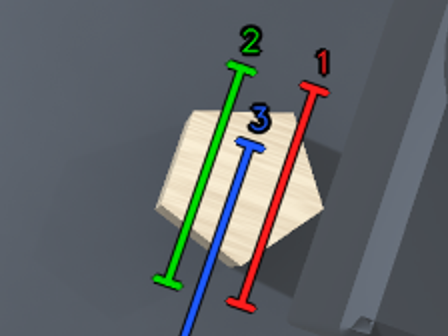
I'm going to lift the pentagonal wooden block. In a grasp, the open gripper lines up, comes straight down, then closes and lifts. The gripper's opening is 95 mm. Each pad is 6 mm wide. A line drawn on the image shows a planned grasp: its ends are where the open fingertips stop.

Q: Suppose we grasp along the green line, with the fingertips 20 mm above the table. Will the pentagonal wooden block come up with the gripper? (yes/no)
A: yes
